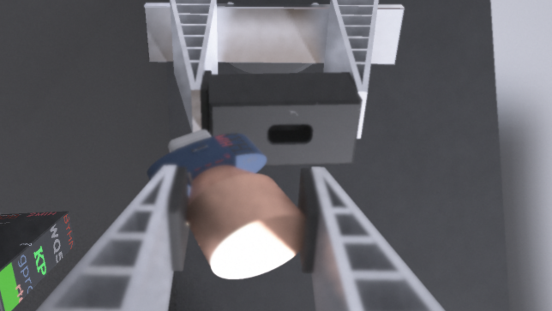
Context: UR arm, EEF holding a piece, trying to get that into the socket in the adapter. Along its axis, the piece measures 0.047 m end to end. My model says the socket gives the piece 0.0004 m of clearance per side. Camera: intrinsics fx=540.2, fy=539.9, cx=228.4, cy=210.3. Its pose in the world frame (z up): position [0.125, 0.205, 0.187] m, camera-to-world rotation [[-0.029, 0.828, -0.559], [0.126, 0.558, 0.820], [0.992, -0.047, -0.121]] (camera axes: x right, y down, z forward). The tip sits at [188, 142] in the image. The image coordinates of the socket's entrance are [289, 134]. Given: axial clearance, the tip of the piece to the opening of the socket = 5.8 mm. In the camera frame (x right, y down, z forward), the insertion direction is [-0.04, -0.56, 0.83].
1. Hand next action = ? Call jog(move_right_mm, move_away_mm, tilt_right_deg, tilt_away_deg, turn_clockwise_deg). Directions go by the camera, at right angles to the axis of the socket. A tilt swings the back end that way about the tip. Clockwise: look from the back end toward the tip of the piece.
jog(26.2, 4.3, -18, -1, 11)

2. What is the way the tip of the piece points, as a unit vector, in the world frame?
[-0.85, 0.32, -0.42]

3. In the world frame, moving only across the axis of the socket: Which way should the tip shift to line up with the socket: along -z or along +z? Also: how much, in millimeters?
+z, 26 mm

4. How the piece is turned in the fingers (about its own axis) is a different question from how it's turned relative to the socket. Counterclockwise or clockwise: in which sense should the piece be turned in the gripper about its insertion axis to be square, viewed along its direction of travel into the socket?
Clockwise

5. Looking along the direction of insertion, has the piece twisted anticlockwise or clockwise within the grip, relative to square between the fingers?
anticlockwise

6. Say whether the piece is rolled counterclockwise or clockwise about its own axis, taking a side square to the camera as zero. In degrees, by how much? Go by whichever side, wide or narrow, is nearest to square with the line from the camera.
clockwise, 18°

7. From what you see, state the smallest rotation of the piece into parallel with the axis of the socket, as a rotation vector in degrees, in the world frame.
[7, 17, -1]
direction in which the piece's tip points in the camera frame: [-0.35, -0.51, 0.79]
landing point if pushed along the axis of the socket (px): [189, 132]
